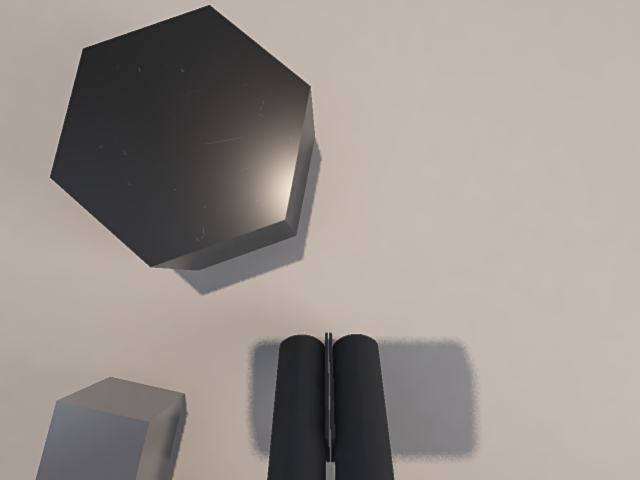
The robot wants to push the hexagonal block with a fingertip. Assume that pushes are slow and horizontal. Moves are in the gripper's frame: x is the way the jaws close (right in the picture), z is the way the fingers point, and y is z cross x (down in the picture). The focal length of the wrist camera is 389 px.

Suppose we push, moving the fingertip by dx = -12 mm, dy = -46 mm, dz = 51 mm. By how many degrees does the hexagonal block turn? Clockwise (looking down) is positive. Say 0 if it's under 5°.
-36
